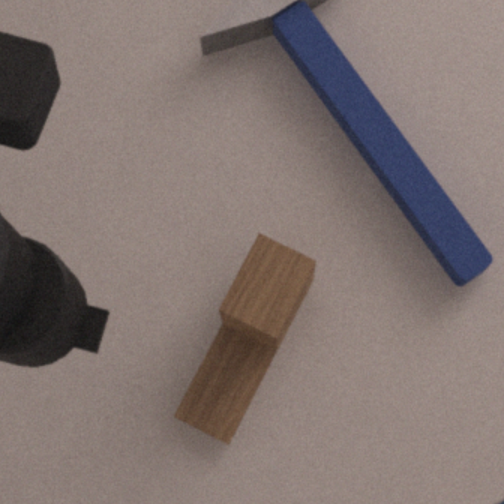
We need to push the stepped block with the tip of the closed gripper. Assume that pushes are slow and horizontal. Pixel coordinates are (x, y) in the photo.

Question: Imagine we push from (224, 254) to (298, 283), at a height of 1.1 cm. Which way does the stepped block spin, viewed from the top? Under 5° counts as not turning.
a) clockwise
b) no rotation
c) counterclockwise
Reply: a
